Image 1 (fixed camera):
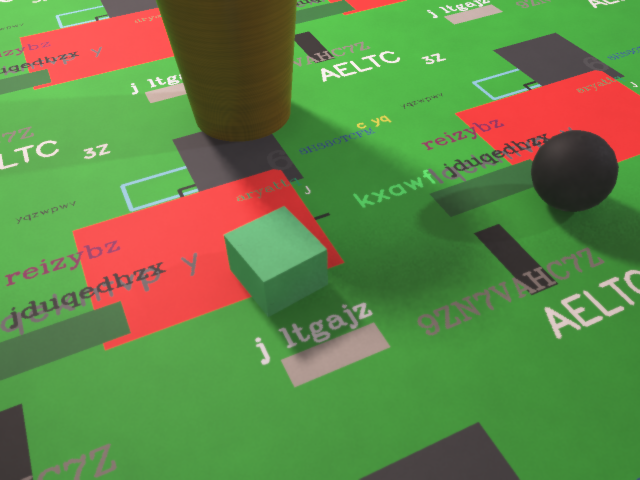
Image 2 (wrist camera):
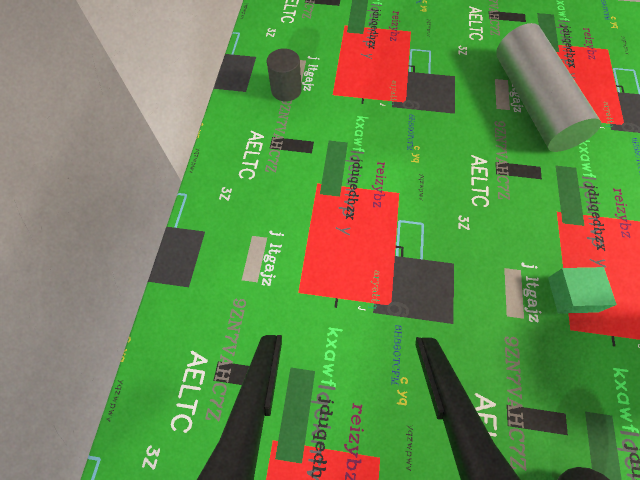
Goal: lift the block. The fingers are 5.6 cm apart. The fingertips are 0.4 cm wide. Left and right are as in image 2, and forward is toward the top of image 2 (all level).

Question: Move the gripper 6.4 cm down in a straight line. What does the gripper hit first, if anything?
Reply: Nothing
